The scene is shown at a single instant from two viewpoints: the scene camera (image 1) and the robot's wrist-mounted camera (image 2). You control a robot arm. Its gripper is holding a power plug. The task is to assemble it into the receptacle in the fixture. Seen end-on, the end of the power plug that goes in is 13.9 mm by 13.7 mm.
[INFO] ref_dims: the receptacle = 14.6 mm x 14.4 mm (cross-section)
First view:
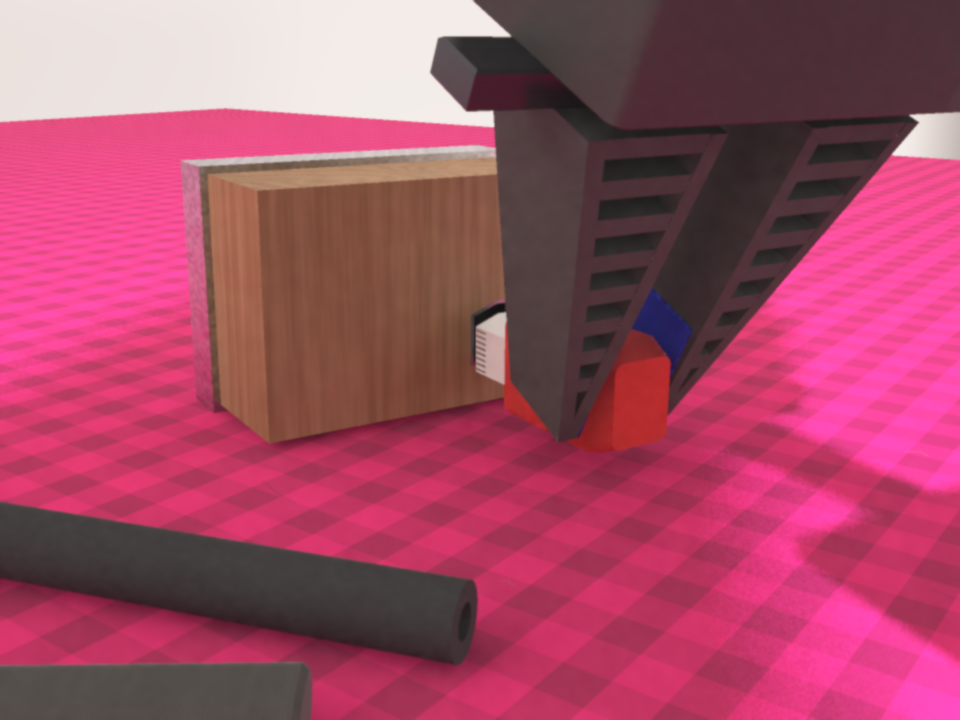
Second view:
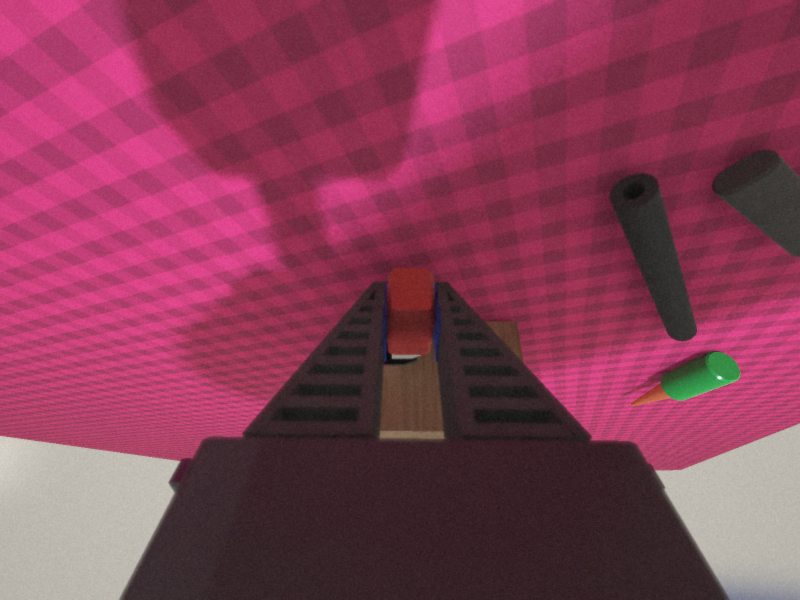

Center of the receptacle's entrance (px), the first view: (501, 335)
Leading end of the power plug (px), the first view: (502, 344)
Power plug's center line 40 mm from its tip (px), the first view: (623, 395)
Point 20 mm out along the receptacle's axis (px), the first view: (555, 357)
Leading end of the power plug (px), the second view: (408, 343)
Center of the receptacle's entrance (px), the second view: (399, 348)
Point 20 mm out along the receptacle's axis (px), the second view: (399, 329)
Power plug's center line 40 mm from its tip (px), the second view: (410, 296)
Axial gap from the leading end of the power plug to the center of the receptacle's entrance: 6.1 mm
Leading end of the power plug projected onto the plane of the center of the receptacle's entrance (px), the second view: (408, 349)
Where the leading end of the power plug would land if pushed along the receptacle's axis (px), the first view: (486, 337)
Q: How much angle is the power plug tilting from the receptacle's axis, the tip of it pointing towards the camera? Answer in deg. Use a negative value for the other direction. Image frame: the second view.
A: 0
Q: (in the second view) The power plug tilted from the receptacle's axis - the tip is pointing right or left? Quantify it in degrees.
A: 0°
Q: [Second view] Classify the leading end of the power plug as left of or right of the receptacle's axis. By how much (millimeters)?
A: Right, 3.8 mm
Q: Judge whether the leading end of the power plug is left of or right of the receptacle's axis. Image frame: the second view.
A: Right
